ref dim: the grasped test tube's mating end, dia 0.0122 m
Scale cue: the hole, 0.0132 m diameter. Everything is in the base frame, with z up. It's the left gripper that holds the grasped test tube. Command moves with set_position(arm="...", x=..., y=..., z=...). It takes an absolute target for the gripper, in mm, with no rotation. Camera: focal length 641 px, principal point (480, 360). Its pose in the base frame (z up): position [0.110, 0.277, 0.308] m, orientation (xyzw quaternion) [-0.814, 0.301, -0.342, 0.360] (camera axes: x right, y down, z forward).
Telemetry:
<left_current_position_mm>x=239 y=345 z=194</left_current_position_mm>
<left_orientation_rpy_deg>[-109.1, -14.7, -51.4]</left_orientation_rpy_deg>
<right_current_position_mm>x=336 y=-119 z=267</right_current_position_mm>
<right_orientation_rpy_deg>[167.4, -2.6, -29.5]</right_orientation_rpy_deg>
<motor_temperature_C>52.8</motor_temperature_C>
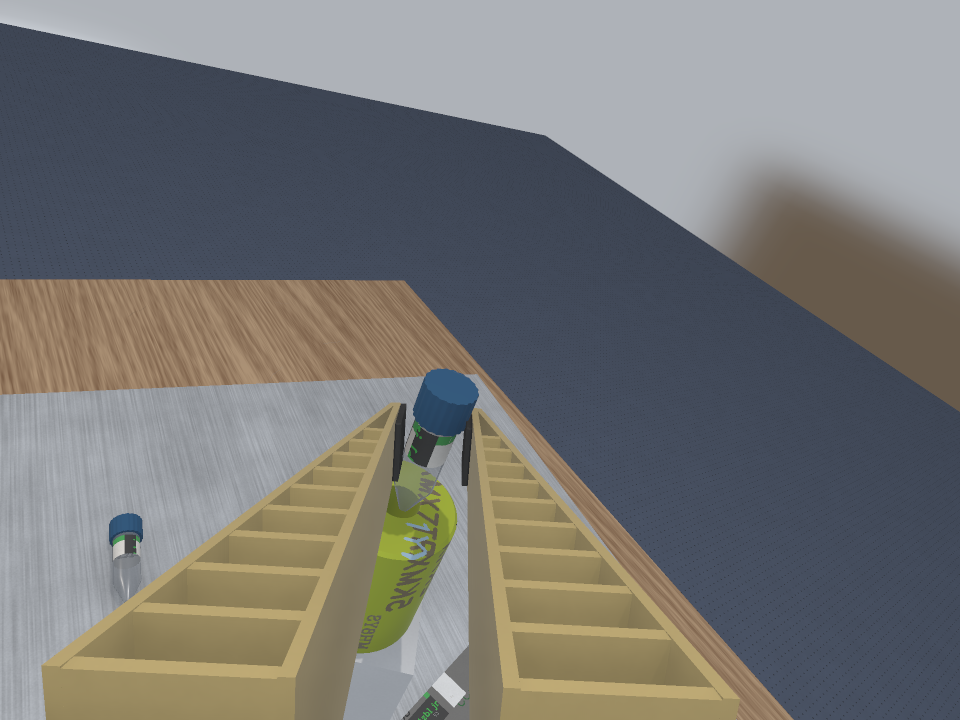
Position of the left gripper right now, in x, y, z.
x=239 y=345 z=194

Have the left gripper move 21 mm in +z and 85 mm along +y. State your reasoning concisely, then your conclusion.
Now at x=239 y=345 z=194
Move by x=0 y=85 z=21
x: 239 + 0 = 239
y: 345 + 85 = 430
z: 194 + 21 = 215
Final answer: set_position(arm="left", x=239, y=430, z=215)

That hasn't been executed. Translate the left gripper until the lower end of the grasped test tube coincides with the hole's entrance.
set_position(arm="left", x=241, y=348, z=192)
